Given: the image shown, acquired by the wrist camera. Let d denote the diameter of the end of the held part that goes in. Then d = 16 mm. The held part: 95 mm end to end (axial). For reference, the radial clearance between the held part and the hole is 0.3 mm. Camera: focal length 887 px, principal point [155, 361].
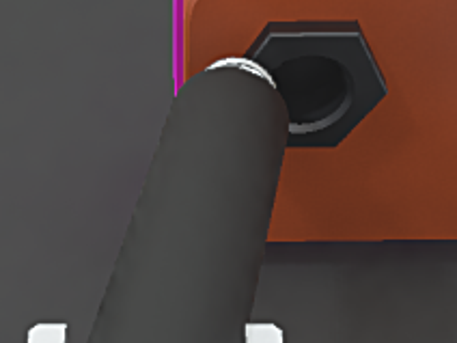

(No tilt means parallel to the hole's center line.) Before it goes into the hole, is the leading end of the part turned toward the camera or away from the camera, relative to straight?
away
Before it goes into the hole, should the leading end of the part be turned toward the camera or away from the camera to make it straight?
toward
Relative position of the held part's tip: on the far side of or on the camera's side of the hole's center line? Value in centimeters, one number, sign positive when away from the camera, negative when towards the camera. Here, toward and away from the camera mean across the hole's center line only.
-0.54
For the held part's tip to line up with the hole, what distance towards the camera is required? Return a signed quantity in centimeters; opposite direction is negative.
-0.54
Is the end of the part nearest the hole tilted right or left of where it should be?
right
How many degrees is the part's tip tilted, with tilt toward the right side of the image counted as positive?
9°
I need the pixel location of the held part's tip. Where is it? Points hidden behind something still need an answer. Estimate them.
[236, 95]
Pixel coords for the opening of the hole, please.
[305, 95]
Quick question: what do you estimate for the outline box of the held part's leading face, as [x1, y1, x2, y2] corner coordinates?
[199, 59, 274, 129]
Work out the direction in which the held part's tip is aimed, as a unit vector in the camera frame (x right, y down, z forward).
[0.20, -0.70, 0.69]
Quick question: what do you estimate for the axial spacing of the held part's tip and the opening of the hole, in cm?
0.31
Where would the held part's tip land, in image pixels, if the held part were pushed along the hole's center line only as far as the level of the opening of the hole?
[235, 84]
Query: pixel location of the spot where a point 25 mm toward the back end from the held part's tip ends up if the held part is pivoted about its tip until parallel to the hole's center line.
[243, 191]
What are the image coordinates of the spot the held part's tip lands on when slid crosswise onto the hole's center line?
[307, 106]
